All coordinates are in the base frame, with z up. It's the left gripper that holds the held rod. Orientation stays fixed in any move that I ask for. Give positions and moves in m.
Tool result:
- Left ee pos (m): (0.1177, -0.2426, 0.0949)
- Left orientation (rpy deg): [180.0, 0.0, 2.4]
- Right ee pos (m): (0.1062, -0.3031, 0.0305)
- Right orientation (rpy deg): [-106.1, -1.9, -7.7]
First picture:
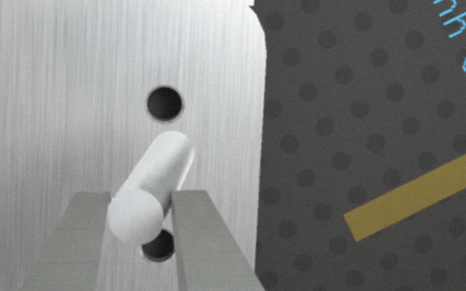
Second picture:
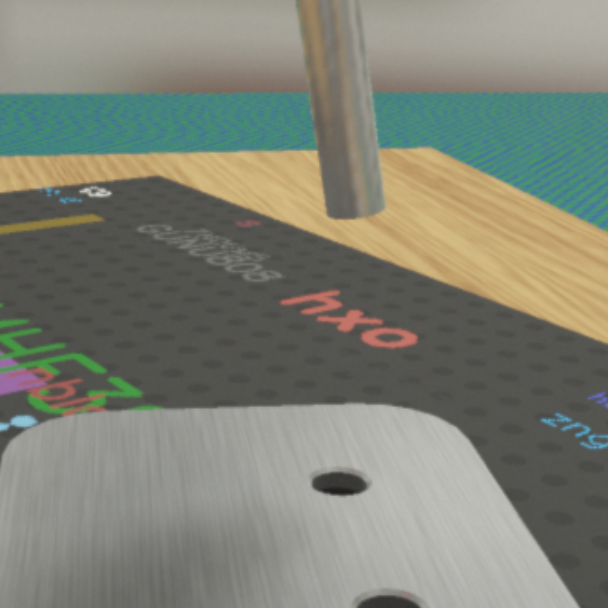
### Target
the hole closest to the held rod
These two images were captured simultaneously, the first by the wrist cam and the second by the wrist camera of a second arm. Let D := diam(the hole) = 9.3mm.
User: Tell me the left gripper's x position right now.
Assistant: 0.1177
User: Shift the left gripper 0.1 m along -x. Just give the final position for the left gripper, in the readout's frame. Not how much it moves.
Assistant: (0.0177, -0.2426, 0.0949)
